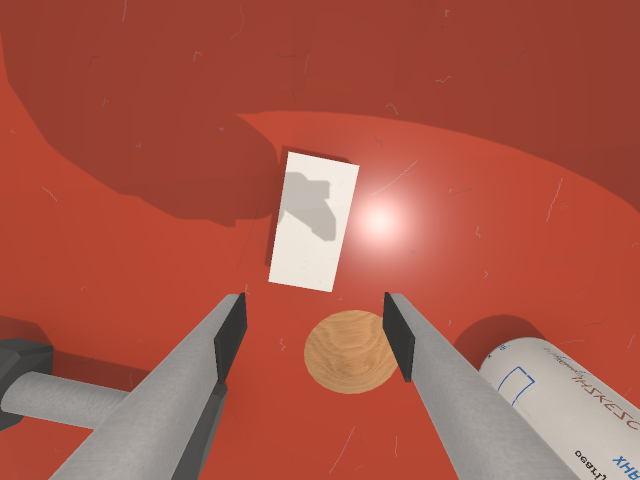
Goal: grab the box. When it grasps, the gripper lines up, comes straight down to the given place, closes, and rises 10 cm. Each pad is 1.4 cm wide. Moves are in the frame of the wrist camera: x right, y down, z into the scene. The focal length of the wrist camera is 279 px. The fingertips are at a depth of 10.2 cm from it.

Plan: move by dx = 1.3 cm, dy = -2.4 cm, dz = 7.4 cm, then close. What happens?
A finger hits the box on the way in.

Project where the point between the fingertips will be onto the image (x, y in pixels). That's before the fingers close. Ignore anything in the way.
(338, 243)

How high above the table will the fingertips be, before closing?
1.5 cm

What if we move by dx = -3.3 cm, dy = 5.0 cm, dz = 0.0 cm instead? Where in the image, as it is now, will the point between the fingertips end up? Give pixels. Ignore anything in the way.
(224, 447)

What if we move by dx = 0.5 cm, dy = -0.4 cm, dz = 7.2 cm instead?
(324, 274)

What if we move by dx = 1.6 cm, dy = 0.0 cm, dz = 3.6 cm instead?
(349, 291)
